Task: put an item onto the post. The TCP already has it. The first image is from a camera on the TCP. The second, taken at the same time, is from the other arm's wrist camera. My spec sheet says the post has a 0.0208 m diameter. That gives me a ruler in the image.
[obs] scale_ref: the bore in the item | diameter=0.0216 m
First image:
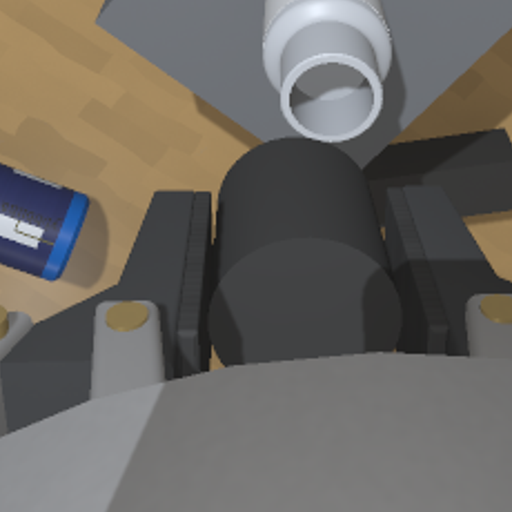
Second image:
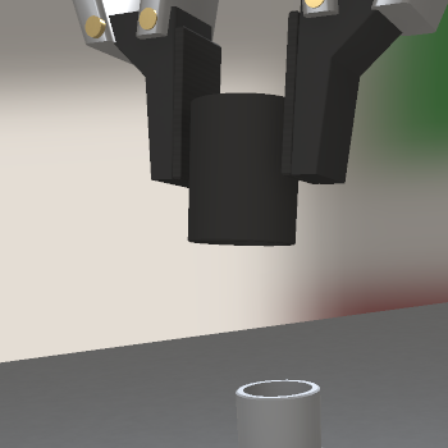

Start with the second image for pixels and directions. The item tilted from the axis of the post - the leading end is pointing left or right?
left
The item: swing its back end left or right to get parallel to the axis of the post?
left
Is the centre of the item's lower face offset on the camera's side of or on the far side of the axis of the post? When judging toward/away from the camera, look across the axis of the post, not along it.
far side
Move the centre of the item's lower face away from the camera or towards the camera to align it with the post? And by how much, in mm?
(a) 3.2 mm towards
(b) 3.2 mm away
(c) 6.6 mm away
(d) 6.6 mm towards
a
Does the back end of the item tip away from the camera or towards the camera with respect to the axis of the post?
away
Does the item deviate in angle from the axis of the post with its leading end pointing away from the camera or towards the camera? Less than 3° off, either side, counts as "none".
towards
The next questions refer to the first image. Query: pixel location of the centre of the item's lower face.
[294, 206]
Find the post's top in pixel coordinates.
[331, 100]
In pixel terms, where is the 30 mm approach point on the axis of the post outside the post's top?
[340, 188]
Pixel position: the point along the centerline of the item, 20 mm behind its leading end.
[300, 276]
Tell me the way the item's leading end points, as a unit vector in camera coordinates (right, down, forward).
[-0.02, -0.32, 0.95]
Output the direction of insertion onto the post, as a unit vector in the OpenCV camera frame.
[0.02, -0.44, 0.90]
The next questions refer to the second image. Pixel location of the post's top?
[277, 388]
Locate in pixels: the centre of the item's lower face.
[241, 243]
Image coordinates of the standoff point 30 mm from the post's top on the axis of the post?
[272, 263]
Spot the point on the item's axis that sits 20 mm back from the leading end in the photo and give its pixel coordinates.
[244, 153]
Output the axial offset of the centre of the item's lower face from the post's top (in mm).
34.7
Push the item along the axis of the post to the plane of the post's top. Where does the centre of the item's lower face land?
[248, 387]
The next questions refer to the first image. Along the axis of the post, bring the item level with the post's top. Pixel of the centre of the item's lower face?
[292, 100]
